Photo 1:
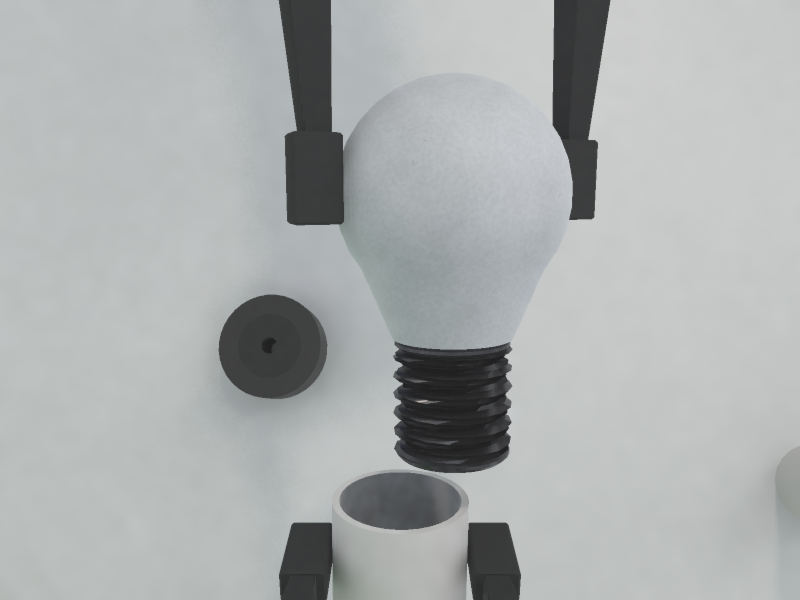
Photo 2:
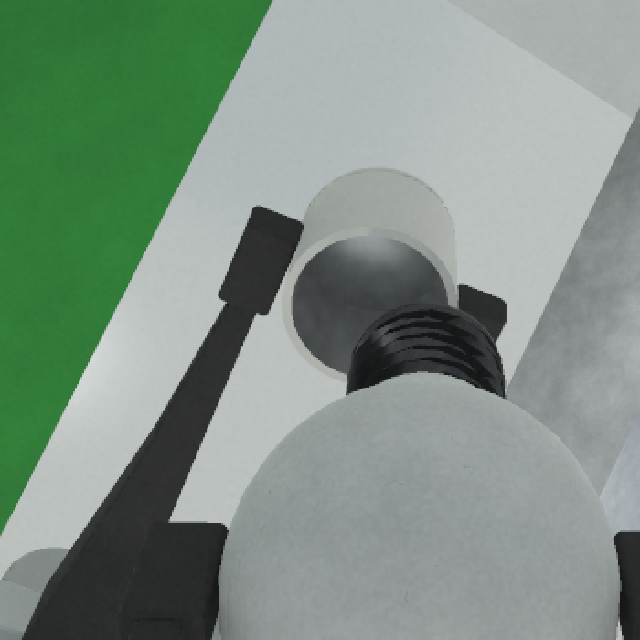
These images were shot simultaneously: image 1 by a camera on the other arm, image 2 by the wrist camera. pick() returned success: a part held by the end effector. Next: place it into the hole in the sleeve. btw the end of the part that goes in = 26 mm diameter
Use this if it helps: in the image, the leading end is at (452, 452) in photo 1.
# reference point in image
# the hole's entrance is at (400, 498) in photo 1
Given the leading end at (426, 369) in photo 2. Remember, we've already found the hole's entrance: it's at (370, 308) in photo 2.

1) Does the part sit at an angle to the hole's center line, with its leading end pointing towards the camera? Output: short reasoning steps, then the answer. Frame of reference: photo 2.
Leading end at (426, 369)
50 mm back along its center line: (421, 553)
If it were straight, that would be at (422, 567)
The difference has a component of 13.8 px towards the camera
At about 6.61 px/mm, that's 13.8 / 6.61 = 2.1 mm
Its tail end leans asin(2.1 / 50) = 2° that way, so its leading end points away from the camera
Final answer: No
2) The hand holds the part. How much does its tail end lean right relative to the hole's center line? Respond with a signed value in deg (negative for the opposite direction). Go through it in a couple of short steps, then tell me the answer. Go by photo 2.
Leading end at (426, 369)
50 mm back along its center line: (421, 553)
If it were straight, that would be at (422, 567)
The difference has a component of 2.8 px left
At about 7.8 px/mm, that's 2.8 / 7.8 = 0.4 mm
Its tail end leans asin(0.4 / 50) = 0° that way
Final answer: 0
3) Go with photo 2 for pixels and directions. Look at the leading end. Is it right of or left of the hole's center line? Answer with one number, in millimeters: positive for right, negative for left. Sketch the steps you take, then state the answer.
Leading end at (426, 369), hole at (370, 308)
Gap along the axis ≈ 11.7 mm
Pushed straight in, it lands at (427, 335)
Its miss has a component of 59.2 px right
Scale that way ≈ 5.69 px/mm
Offset = 59.2 / 5.69 = 10.4 mm
Final answer: 10.4
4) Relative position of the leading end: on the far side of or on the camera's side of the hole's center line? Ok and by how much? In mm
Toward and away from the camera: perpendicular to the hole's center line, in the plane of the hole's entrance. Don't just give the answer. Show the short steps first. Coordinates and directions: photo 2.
Photo 2: leading end at (426, 369), hole at (370, 308)
Photo 1: leading end at (452, 452), hole at (400, 498)
Let g be the gap along the axis, d the offset away from photo 2's camera, and s the offset to the right in photo 2
s ≈ 10.4 mm
In photo 2 it looks 9.0 mm out along the axis: 0.46 g + 0.89 d - 0.05 s = 9.0
In photo 1 it looks 10.0 mm out along the axis: 0.89 g - 0.43 d + 0.15 s = 10.0
Solving: g = 11.7 mm, d = 4.6 mm
Final answer: Far side, 4.6 mm
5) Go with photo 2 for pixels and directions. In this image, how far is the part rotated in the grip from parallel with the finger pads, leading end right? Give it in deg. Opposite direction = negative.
0
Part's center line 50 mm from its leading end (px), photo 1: (452, 224)
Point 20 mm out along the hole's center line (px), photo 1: (401, 414)
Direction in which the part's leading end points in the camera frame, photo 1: [0.01, 0.99, 0.14]
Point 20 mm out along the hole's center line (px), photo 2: (363, 365)
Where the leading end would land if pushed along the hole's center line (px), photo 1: (451, 501)
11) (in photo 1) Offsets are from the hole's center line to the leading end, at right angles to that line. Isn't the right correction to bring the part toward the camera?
No
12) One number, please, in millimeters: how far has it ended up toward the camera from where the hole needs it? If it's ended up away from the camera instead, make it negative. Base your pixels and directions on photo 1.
+0.6 mm
